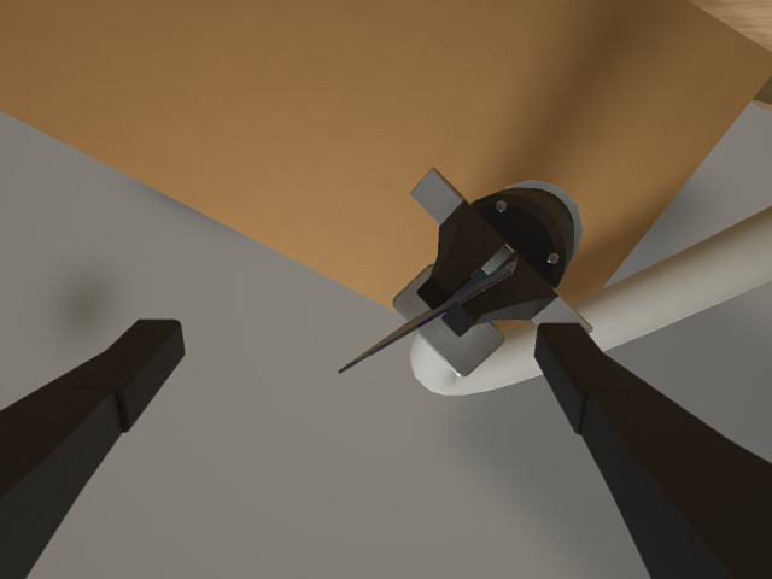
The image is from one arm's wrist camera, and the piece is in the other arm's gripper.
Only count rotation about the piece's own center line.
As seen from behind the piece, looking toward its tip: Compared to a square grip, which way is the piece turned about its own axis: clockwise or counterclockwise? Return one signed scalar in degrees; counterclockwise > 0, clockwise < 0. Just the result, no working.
13
